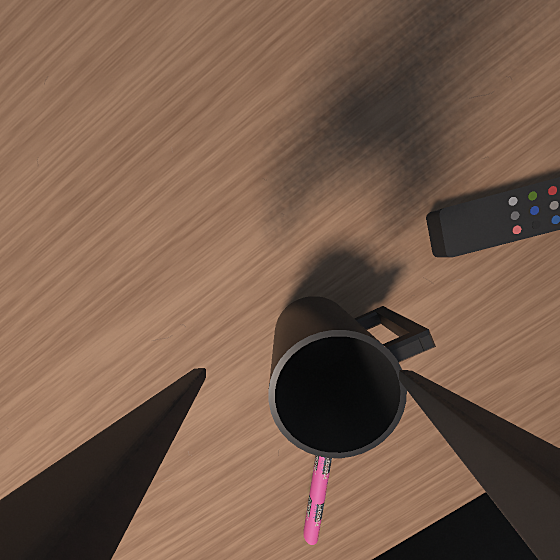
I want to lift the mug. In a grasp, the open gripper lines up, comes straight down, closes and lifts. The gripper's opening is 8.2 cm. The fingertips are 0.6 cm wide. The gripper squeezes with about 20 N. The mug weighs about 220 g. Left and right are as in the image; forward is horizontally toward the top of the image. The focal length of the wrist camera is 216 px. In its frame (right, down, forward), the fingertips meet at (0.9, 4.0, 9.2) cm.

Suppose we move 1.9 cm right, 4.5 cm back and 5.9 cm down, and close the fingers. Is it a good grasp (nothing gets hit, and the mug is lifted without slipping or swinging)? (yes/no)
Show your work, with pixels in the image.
Open fingertips: (263, 387) and (377, 388)
Their height above the table: 5.8 cm
Way in: clear.
The fingers overlap it by 3.6 cm from their tips.
Width at the pads: 7.0 cm
Once gripped, the pads press on it about 20° from head-on.
Weight: about 220 g
Center of mass: (327, 349), 2.1 cm horizontally from the middle of where it's gripped
The pads can hold that.
Answer: yes
